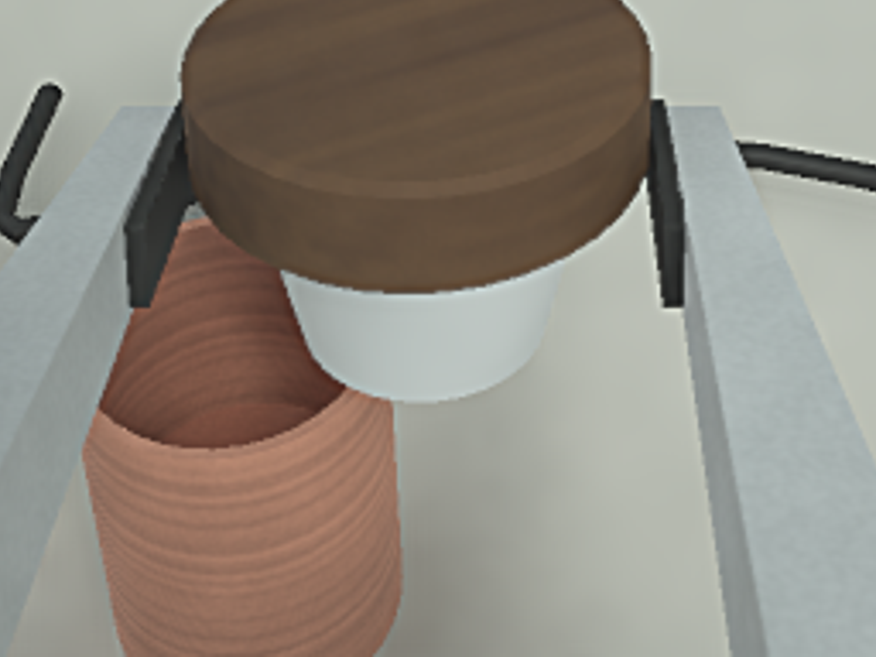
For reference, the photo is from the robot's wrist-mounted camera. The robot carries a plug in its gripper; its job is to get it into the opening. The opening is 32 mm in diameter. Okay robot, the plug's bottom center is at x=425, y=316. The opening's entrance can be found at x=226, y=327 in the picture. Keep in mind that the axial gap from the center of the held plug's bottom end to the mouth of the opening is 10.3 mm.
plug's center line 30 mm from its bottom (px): x=418, y=66
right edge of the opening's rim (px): x=374, y=309
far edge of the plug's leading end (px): x=413, y=240
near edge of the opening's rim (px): x=230, y=447
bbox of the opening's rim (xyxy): [75, 221, 374, 448]
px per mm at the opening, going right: 9.4
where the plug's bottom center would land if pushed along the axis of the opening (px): x=428, y=384
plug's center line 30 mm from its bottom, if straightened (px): x=415, y=90
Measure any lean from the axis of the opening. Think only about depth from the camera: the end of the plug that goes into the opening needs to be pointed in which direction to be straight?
Away from the camera
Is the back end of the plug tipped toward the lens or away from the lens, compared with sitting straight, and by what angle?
Away from the lens, 7°
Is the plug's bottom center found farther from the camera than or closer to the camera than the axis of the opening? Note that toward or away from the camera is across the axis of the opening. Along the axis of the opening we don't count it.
closer
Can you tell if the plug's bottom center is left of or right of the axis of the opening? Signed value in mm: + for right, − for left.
+20.6
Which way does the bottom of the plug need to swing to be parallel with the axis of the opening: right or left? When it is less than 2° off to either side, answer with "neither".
neither
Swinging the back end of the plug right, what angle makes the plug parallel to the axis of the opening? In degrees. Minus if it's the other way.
-1
